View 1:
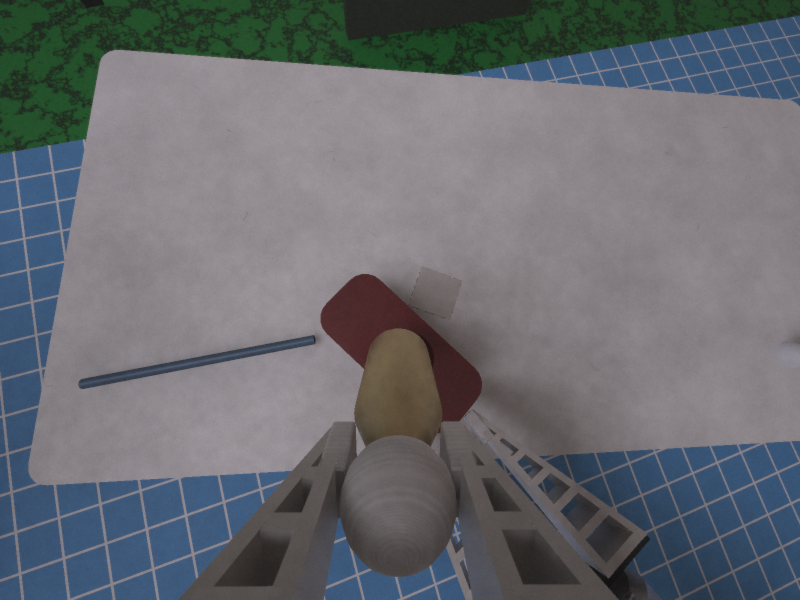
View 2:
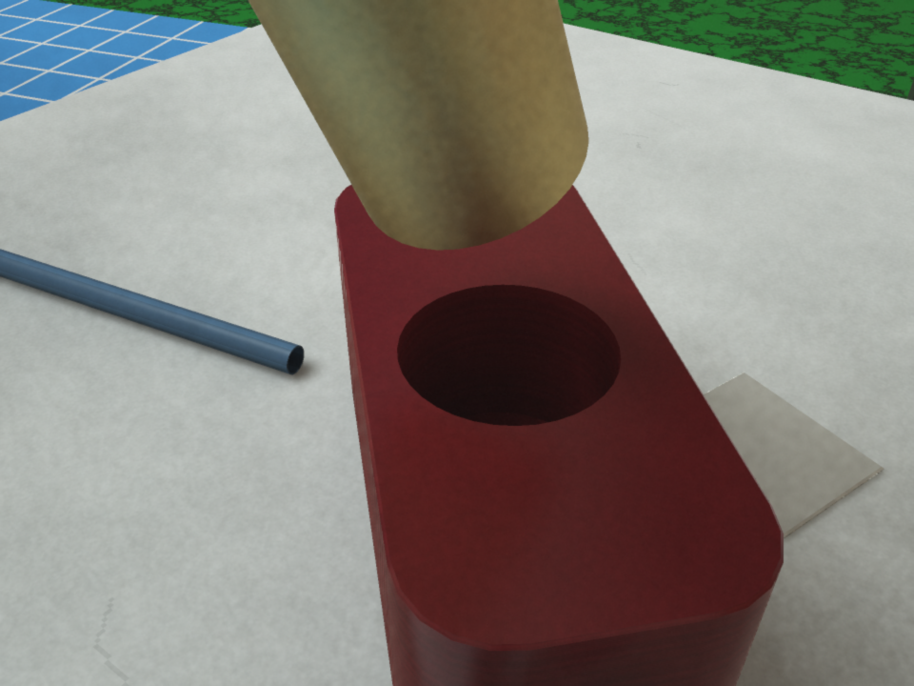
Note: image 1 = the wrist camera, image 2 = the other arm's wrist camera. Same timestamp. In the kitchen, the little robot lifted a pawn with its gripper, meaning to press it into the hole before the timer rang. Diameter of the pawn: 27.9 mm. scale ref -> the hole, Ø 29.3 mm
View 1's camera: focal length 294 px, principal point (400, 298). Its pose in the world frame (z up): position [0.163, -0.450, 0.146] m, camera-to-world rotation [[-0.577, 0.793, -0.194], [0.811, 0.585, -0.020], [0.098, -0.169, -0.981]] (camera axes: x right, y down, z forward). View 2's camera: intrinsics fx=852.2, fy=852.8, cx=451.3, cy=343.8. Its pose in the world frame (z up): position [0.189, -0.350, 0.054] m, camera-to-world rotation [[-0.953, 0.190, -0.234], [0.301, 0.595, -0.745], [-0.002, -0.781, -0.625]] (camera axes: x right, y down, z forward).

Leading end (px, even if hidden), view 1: (398, 356)
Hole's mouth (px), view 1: (407, 358)
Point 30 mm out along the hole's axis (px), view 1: (415, 360)
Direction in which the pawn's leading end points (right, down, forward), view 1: [-0.01, -0.22, 0.97]
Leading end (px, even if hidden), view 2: (473, 162)
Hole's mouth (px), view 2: (508, 348)
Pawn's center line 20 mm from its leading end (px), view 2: (416, 18)
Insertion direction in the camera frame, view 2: [0.00, 0.78, 0.62]
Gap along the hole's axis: 24 mm
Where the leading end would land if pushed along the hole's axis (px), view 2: (470, 322)
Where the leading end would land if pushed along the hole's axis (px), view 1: (394, 355)
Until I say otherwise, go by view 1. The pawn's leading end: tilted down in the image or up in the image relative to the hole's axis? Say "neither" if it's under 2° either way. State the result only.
Up
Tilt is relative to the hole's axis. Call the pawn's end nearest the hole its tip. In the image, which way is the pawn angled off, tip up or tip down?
Tip up
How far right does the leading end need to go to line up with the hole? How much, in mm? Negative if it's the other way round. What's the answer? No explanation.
7
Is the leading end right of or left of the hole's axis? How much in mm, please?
Left, 7 mm
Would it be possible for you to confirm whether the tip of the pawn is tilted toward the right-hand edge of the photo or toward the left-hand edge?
It is tilted toward the right-hand edge.
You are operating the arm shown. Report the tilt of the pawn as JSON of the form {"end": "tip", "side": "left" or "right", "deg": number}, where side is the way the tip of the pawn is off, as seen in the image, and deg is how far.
{"end": "tip", "side": "right", "deg": 5}
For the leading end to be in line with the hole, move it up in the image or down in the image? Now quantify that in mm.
Down, 2 mm
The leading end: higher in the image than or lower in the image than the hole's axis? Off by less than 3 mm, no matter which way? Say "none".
none
